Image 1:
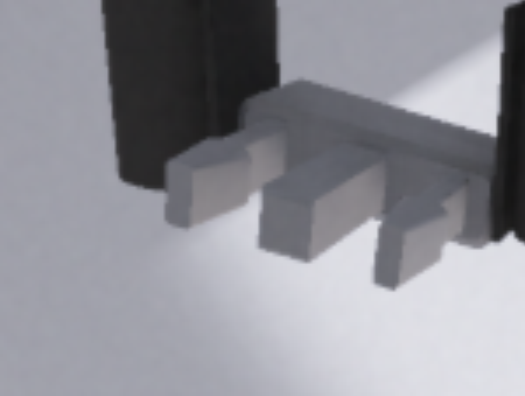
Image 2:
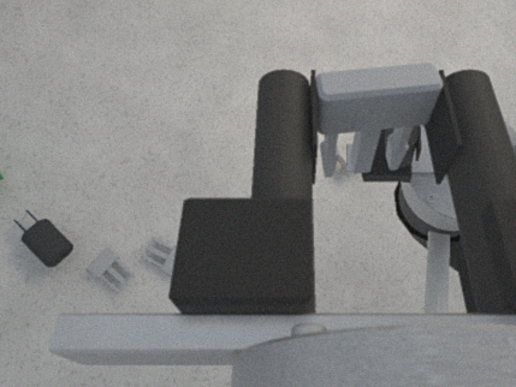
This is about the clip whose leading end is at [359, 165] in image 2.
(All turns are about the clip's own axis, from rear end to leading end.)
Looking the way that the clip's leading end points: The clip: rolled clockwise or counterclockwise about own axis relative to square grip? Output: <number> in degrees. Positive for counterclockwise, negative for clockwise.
+7
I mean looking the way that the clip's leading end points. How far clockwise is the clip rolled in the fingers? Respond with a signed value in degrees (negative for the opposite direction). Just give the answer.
-7
